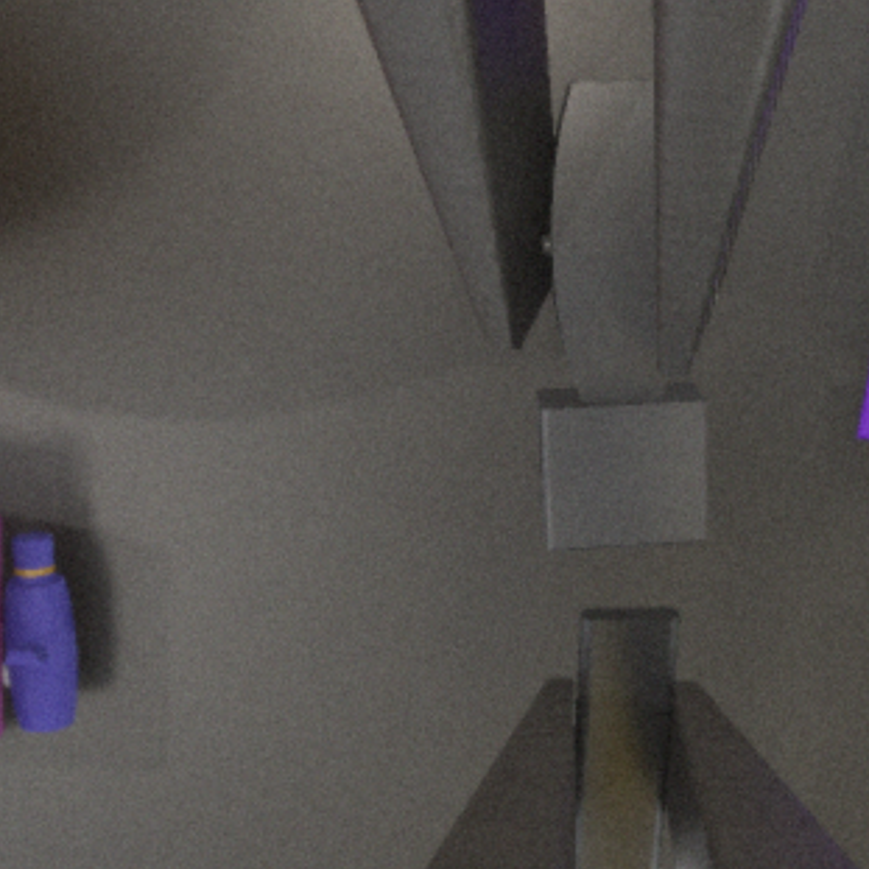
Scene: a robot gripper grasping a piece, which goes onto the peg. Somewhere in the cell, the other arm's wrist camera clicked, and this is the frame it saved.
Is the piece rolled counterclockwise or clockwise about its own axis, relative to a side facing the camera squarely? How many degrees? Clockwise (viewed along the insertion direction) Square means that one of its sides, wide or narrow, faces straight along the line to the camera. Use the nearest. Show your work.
Across its leading end, its midline runs from (544, 538) to (699, 529)
Square to the camera, that would run from (544, 535) to (700, 531)
So it's rolled about 6° counterclockwise
Final answer: counterclockwise, 6°
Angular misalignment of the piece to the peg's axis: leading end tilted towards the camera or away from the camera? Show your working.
Leading end at (622, 533)
30 mm back along its center line: (615, 225)
If it were straight, that would be at (641, 228)
The difference has a component of 3.2 px away from the camera
At about 1.9 px/mm, that's 3.2 / 1.9 = 1.7 mm
Its tail end leans asin(1.7 / 30) = 3° that way, so its leading end points towards the camera
Final answer: towards
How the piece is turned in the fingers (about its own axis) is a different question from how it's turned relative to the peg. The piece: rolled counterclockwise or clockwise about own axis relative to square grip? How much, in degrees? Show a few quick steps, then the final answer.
Across its leading end, its midline runs from (544, 538) to (699, 529)
Square in the fingers, that would run from (547, 528) to (699, 538)
So it's rolled about 21° counterclockwise
Final answer: counterclockwise, 21°
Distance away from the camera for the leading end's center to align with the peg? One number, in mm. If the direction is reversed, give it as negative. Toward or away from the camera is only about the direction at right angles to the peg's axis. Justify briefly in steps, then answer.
Leading end at (622, 533), peg at (630, 613)
Gap along the axis ≈ 7.4 mm
Pushed straight on, it lands at (618, 600)
Its miss has a component of 12.3 px away from the camera
Scale that way ≈ 4.38 px/mm
Offset = 12.3 / 4.38 = 2.8 mm
Final answer: -2.8
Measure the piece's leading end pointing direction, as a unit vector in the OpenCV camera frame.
[0.04, 0.95, 0.32]
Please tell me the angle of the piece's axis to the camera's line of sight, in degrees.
71°
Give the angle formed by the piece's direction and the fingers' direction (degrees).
31°
